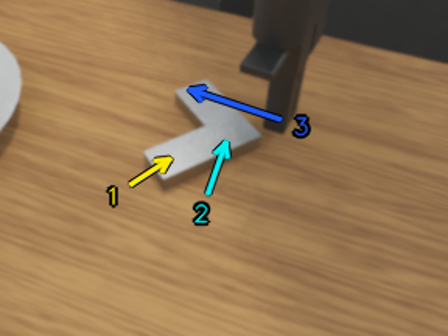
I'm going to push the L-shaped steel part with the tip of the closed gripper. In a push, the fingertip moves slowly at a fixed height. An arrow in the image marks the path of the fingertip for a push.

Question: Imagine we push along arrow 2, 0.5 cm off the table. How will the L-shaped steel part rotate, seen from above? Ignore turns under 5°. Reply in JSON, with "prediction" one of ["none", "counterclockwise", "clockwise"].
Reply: {"prediction": "counterclockwise"}
